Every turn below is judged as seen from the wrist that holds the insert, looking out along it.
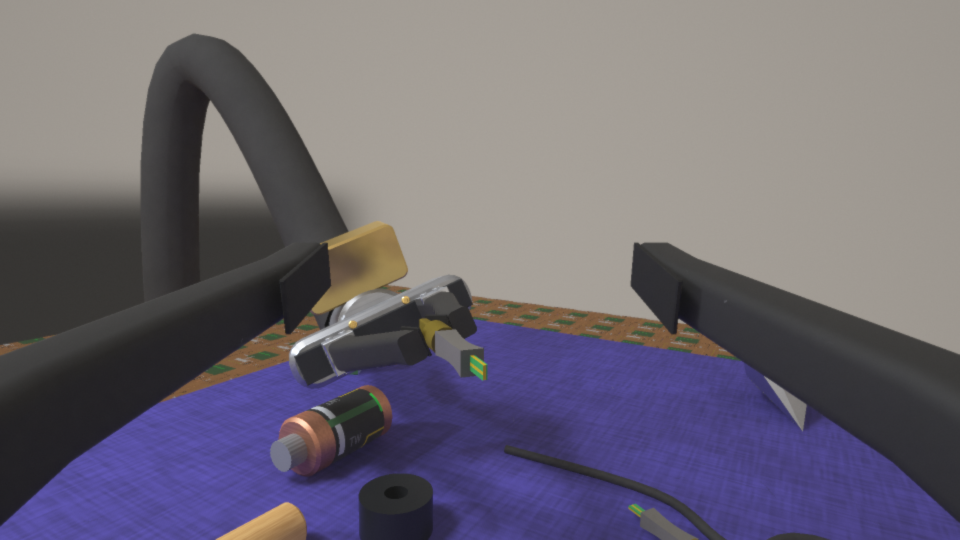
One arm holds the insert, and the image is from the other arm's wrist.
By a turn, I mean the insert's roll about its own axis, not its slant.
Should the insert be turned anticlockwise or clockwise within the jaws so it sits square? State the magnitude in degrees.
21° clockwise
